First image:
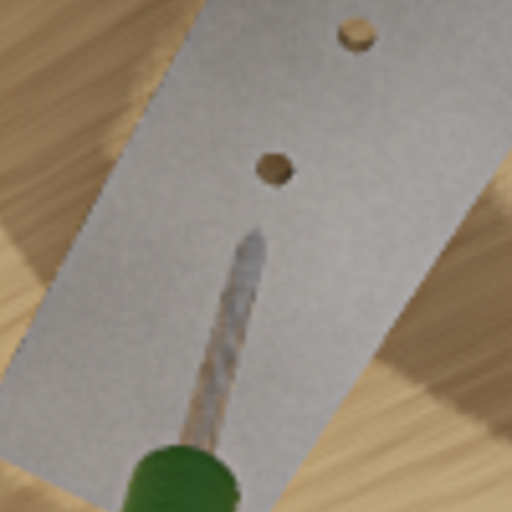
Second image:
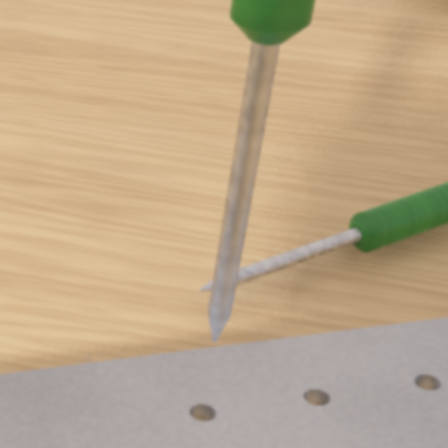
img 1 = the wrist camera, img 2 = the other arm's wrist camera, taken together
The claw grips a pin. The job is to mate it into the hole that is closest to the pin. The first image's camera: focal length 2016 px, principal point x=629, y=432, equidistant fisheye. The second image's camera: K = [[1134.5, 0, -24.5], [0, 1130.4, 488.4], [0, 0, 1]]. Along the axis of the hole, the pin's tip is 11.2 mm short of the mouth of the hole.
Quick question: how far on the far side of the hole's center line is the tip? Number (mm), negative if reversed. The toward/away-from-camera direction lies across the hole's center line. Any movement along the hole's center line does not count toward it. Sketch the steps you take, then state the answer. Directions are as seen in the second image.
The second image: tip at x=214, y=341, hole at x=202, y=412
The first image: tip at x=257, y=228, hole at x=275, y=169
Let g be the gap along the axis, d the offset away from the second image's camera, and s the offset to the right in the second image
s ≈ -0.1 mm
In the second image it looks 8.6 mm out along the axis: 0.77 g + 0.63 d = 8.6
In the first image it looks 5.3 mm out along the axis: 0.46 g - 0.55 d - 0.7 s = 5.3
Solving: g = 11.3 mm, d = -0.1 mm
Final answer: -0.1
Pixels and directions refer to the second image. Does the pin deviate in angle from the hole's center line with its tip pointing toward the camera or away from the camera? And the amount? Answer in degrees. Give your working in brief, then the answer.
Tip at x=214, y=341
30 mm back along its center line: x=255, y=101
If it were straight, that would be at x=255, y=101
The difference has a component of 0.1 px toward the camera
At about 4.37 px/mm, that's 0.1 / 4.37 = 0.0 mm
Its back end leans asin(0.0 / 30) = 0° that way
Final answer: 0°
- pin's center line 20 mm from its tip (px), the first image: x=222, y=351
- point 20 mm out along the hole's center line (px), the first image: x=243, y=278
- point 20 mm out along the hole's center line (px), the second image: x=225, y=278
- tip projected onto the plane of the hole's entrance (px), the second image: x=202, y=413
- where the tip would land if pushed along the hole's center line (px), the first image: x=274, y=170
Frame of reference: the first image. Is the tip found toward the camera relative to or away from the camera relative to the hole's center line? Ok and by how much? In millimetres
0.1 mm away
